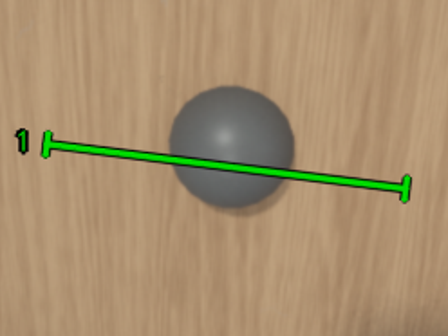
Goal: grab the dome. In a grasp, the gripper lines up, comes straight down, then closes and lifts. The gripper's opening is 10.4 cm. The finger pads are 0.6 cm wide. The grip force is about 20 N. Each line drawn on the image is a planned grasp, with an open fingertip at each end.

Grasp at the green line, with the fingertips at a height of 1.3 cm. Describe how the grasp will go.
It slips out of the fingers as they lift.
